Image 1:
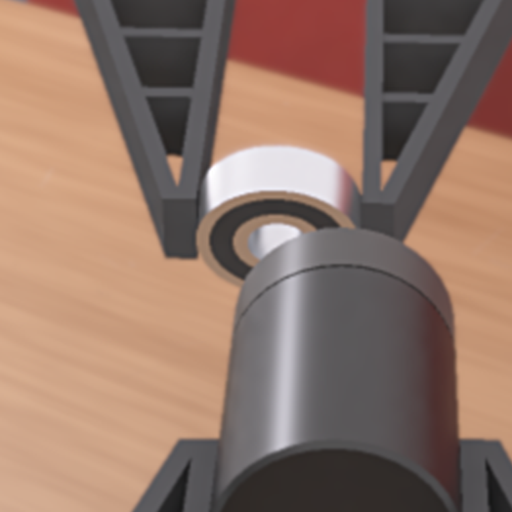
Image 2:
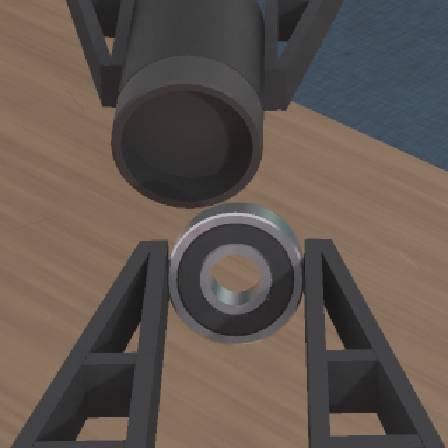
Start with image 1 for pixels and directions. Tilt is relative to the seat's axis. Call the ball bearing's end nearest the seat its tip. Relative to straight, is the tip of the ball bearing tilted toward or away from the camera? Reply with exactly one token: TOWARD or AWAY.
AWAY
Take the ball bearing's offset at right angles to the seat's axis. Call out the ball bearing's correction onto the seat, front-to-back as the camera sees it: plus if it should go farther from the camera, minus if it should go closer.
-5 mm
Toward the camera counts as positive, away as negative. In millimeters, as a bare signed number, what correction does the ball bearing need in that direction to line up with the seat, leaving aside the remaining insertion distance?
5
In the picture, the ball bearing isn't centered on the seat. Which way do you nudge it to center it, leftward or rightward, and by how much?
Rightward, 7 mm
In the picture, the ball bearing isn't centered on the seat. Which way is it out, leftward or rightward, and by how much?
Leftward, 7 mm
